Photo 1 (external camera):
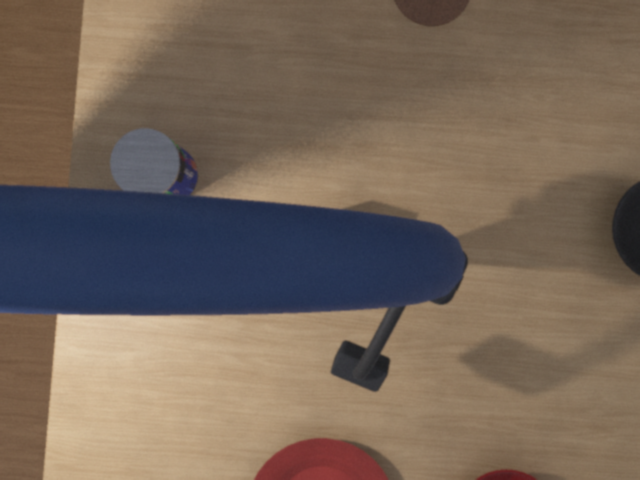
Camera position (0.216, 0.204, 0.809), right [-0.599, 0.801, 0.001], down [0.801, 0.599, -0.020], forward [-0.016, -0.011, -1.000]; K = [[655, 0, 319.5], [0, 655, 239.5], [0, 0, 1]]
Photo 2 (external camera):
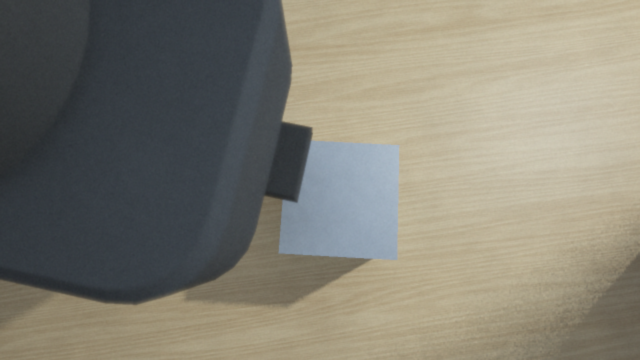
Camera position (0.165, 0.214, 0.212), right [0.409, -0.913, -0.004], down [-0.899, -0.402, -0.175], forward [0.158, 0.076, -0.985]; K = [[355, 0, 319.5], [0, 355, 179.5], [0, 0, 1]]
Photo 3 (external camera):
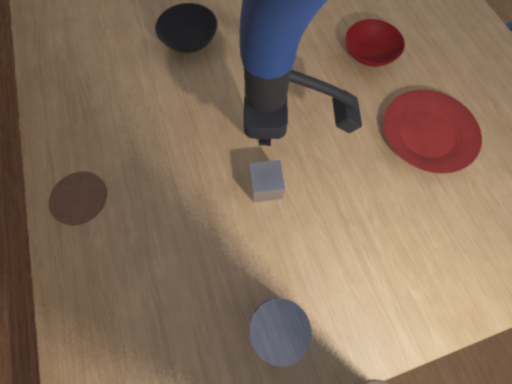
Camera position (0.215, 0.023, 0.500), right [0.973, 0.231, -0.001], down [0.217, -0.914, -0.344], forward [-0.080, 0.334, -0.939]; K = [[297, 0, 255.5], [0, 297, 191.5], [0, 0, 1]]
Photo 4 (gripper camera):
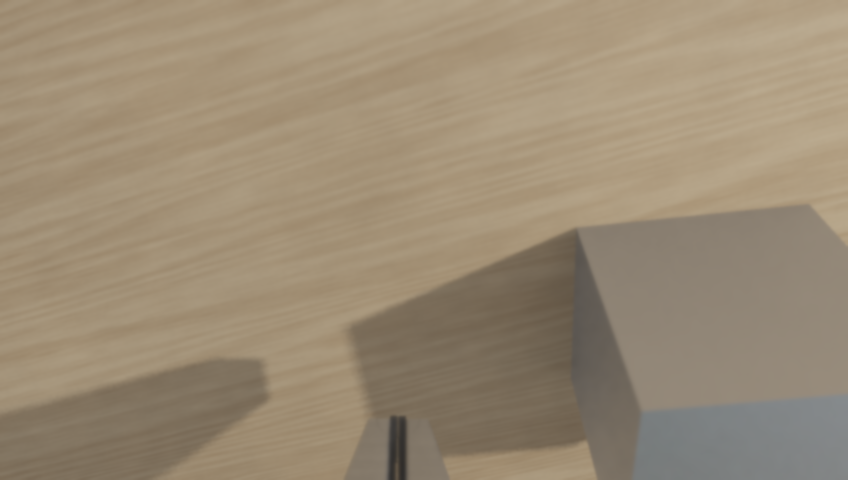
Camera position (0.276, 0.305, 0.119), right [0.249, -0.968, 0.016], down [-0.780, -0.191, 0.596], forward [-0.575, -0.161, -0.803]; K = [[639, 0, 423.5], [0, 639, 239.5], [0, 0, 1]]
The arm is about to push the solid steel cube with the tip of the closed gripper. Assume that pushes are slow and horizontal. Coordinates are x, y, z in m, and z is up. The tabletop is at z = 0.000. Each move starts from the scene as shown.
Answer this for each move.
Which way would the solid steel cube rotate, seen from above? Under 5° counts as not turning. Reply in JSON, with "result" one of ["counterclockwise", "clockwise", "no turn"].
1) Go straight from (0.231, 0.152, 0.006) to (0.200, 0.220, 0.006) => {"result": "counterclockwise"}
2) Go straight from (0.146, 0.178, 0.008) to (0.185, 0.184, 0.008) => {"result": "counterclockwise"}
